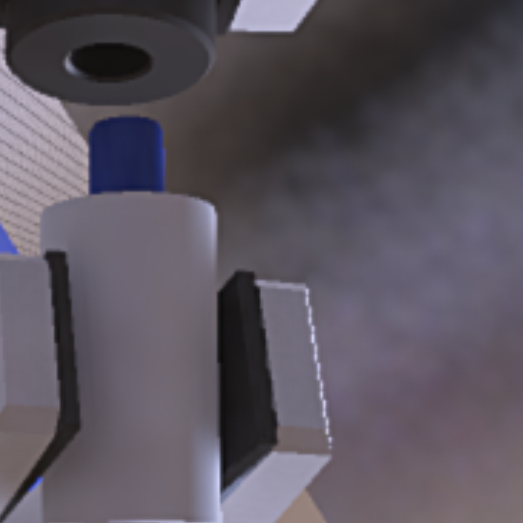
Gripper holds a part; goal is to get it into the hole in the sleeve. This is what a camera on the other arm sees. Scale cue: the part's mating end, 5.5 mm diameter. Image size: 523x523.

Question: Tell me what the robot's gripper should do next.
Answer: Tilt the part's back end 7° toward the camera, pivoting on its tip. Shift the part 1 mm left and 3 mm toward the camera. Then push it straight in.
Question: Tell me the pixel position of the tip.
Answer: [125, 126]
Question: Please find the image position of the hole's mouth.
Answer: [109, 63]
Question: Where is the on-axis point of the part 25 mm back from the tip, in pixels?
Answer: [130, 465]
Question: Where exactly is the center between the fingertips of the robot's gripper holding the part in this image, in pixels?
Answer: [163, 344]
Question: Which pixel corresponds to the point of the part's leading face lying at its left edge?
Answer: [92, 127]
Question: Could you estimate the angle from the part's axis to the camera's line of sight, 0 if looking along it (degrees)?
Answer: 73°
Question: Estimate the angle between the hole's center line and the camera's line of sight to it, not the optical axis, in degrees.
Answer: 64°
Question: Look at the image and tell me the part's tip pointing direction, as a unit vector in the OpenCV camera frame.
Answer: [0.00, -1.00, 0.10]
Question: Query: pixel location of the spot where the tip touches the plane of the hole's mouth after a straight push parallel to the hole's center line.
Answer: [126, 82]
